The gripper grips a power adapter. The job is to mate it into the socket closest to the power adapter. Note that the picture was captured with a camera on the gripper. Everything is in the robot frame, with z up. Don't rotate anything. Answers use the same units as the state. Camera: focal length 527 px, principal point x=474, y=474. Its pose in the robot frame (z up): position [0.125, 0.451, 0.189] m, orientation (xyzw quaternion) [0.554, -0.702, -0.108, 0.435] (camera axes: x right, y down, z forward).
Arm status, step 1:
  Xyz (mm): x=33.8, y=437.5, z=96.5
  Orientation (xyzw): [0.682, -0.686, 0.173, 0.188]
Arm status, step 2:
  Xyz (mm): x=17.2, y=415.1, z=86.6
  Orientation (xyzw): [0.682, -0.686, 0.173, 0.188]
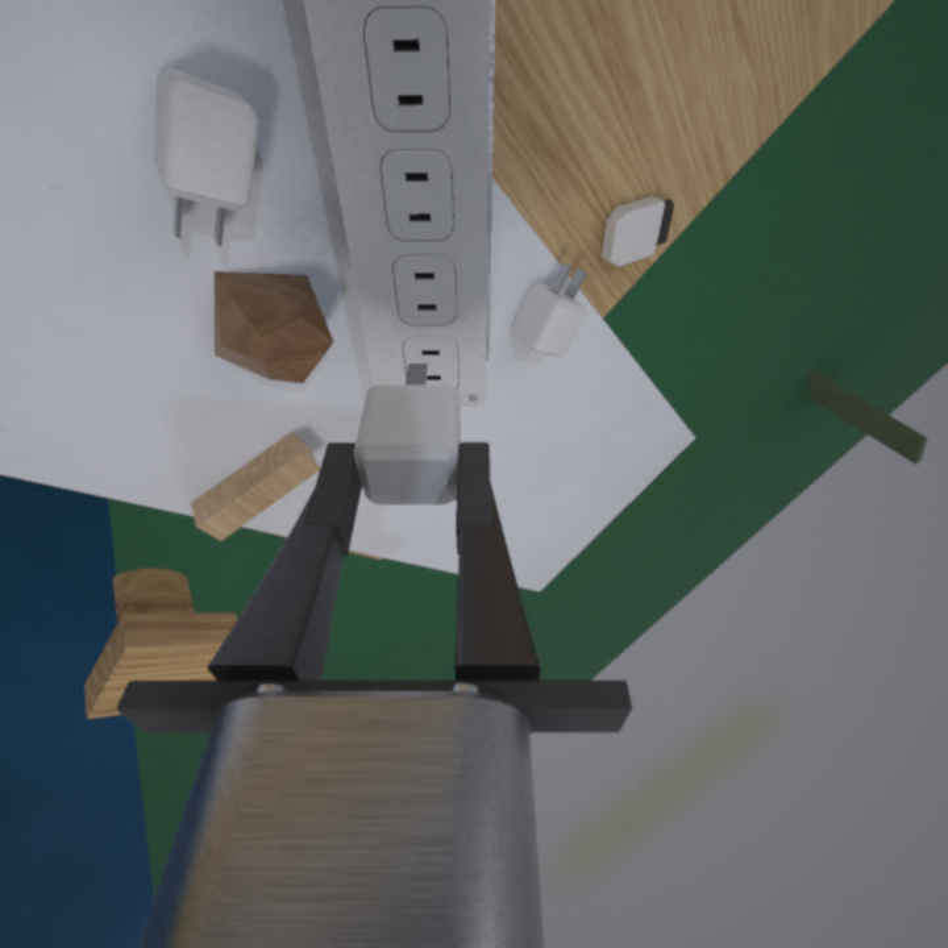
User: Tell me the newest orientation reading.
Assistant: [0.682, -0.686, 0.173, 0.188]
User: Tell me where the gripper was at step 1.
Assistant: x=33.8, y=437.5, z=96.5
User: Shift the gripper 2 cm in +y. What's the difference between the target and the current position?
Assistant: x=0.0, y=20.0, z=0.0
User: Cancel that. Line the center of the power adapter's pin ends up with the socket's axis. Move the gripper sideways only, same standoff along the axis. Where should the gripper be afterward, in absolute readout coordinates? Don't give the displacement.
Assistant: x=25.1, y=415.4, z=86.4
